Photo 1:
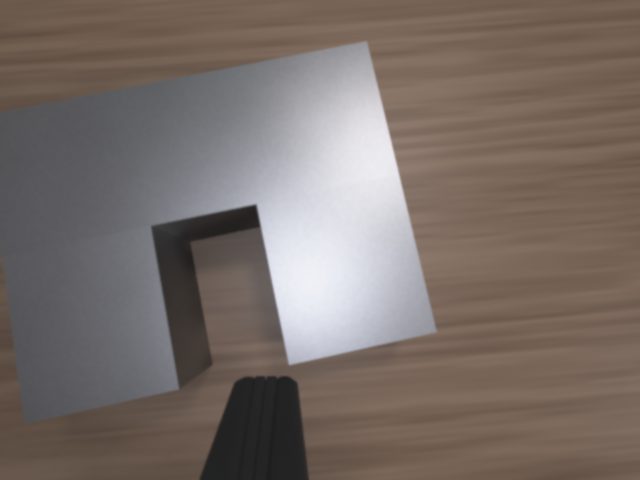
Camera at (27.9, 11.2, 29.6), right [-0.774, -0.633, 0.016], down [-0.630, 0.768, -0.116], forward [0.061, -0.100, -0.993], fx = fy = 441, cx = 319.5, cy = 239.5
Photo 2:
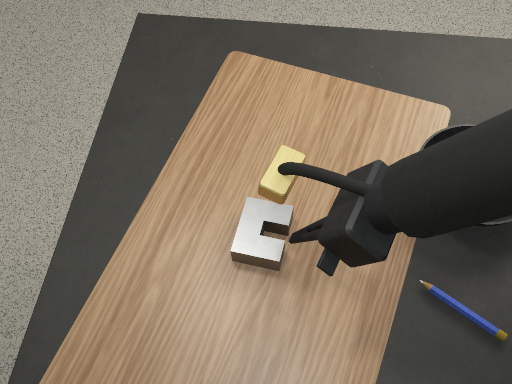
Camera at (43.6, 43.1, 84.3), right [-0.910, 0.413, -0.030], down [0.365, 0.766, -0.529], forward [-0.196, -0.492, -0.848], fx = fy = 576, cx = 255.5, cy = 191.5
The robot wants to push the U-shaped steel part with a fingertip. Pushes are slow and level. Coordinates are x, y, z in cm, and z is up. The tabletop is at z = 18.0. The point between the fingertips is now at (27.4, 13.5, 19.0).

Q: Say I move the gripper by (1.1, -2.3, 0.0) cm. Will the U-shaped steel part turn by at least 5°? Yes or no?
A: Yes

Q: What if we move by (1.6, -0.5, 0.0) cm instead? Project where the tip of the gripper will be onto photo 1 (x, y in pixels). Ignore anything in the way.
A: (229, 320)
